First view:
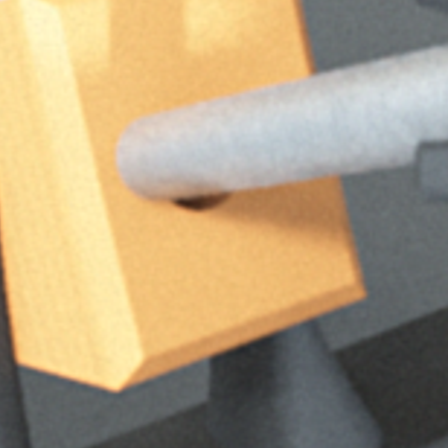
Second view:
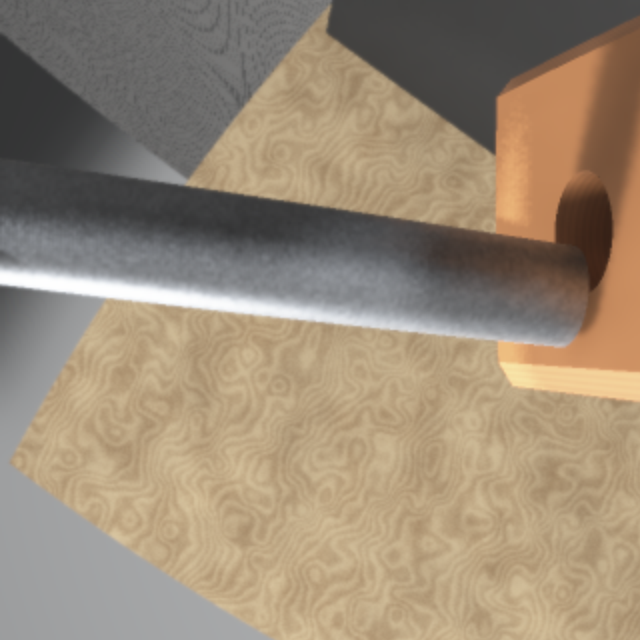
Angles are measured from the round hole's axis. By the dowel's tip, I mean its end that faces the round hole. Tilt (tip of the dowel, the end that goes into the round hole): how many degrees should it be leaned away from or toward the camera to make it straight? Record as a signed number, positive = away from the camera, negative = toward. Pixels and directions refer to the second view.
3°
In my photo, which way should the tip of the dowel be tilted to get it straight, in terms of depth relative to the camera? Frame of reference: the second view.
Away from the camera
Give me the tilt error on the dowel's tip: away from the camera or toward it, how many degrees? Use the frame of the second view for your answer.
Toward the camera, 3°
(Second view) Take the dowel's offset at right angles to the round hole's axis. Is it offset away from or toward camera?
Away
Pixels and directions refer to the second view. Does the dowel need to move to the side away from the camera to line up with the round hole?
No
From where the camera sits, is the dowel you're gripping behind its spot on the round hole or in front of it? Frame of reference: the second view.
Behind
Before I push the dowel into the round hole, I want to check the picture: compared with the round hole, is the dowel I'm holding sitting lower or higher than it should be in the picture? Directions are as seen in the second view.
lower
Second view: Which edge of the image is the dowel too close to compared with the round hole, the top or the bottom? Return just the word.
bottom
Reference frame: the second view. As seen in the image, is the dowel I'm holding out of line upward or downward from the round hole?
downward
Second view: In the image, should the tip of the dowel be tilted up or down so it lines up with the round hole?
up
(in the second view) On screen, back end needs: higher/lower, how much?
Lower, 7°
